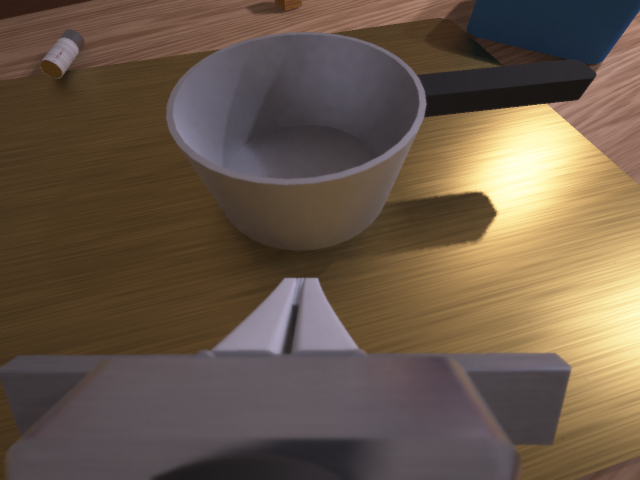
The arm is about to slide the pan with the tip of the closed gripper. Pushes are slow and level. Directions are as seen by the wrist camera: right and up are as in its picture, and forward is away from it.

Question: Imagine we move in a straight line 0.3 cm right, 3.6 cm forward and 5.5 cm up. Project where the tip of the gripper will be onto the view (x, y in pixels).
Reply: (310, 180)

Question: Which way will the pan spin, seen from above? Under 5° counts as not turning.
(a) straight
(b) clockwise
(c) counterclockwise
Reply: a

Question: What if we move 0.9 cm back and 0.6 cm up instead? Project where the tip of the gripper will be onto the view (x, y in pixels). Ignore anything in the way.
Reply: (299, 282)

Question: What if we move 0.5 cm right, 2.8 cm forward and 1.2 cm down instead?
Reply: (313, 307)

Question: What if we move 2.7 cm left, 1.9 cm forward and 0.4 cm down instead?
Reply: (247, 295)

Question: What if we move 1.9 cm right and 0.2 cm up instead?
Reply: (346, 288)

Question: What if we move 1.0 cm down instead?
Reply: (301, 315)

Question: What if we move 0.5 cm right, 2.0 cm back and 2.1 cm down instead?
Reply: (313, 361)
